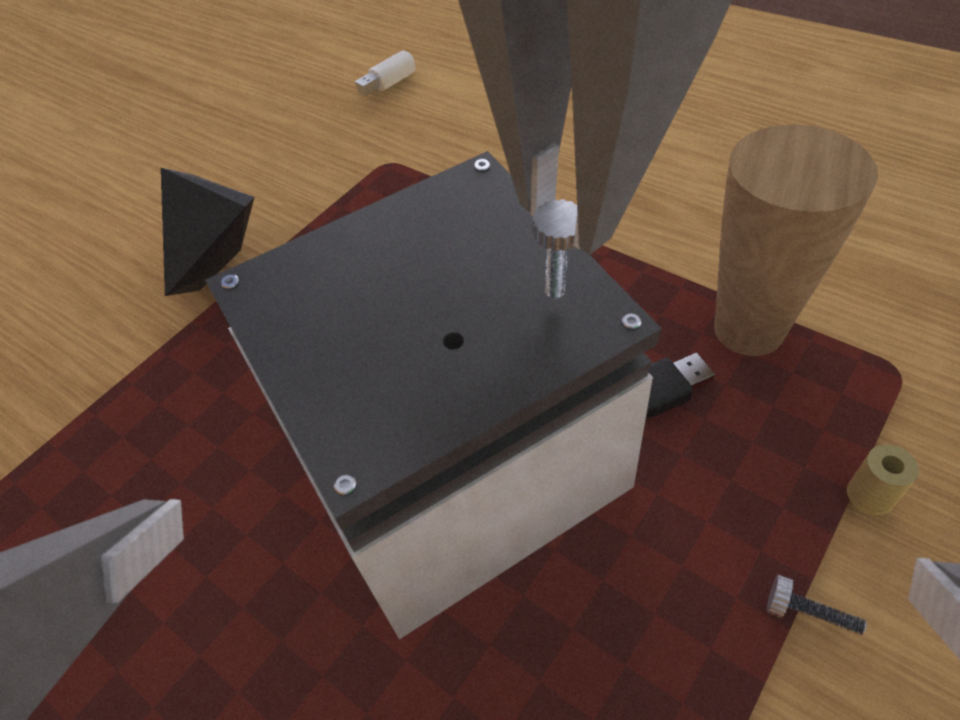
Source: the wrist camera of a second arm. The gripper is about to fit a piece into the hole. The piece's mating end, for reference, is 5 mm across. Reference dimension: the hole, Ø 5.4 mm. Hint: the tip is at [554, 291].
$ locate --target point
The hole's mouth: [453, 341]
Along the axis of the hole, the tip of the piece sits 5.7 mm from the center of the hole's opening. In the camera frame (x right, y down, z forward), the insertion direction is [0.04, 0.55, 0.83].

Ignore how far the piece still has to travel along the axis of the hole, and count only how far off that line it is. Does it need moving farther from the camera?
No.

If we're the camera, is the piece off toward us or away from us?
away from us

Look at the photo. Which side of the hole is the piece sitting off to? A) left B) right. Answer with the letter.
B

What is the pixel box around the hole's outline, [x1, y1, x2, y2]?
[442, 332, 463, 349]

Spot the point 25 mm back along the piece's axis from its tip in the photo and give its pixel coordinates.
[559, 221]

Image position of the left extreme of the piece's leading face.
[545, 291]

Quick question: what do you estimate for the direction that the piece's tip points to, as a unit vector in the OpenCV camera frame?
[0.05, 0.55, 0.83]

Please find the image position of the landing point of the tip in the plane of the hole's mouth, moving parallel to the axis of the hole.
[553, 305]

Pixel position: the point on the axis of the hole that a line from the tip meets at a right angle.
[451, 327]
